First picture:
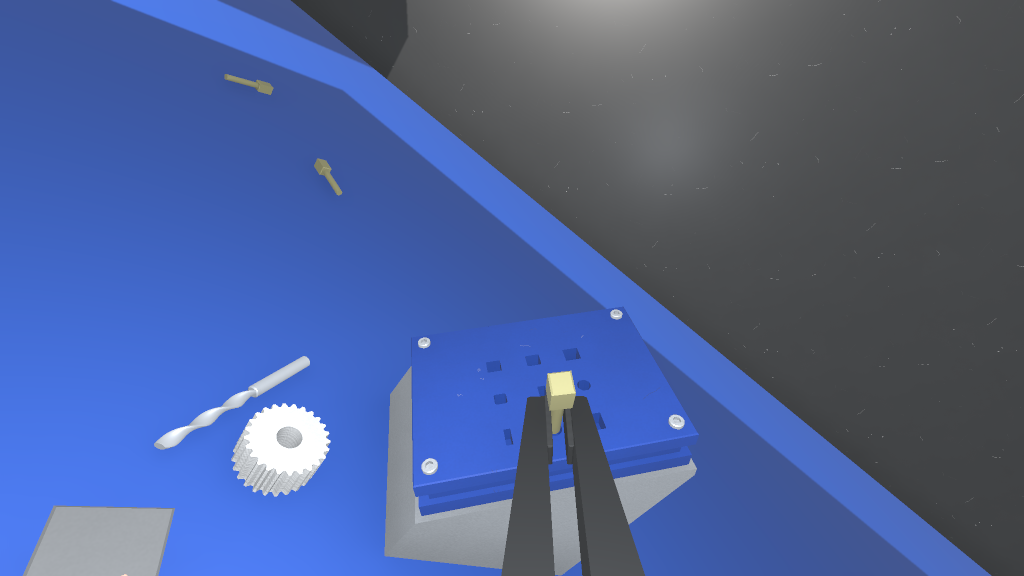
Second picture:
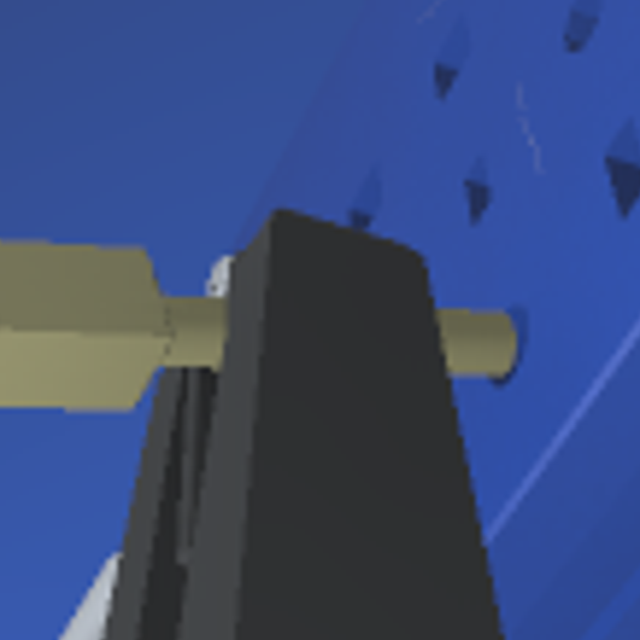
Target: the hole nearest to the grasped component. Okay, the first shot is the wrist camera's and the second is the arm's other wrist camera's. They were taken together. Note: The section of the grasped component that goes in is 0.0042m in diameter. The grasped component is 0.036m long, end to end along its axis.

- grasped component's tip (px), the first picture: (553, 427)
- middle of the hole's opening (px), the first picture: (553, 428)
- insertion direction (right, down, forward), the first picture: [0.03, 0.79, 0.61]
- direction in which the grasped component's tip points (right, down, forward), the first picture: [0.02, 0.59, 0.81]
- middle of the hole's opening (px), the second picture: (507, 345)
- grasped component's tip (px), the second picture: (497, 343)
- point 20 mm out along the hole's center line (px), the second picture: (216, 260)
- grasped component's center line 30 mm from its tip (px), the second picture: (58, 326)
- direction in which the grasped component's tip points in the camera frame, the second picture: [0.88, 0.06, 0.48]
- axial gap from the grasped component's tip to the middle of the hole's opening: 0.08 cm
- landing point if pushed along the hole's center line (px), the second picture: (507, 346)
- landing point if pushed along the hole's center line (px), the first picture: (553, 429)

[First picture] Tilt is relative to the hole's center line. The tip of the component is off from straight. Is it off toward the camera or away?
away

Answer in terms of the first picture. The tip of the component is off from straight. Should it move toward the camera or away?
toward

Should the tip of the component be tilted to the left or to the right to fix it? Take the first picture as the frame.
The tip should be tilted to the right.
